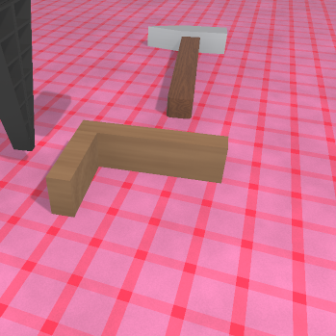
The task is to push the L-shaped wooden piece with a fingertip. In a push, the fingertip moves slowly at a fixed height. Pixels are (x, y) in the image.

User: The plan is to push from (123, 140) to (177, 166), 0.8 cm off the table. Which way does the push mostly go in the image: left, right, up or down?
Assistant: right

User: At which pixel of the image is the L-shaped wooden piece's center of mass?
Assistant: (125, 157)

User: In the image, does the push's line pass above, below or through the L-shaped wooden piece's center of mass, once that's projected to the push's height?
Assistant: Above it

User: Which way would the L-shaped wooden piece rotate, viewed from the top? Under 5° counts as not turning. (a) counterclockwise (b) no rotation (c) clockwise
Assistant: c
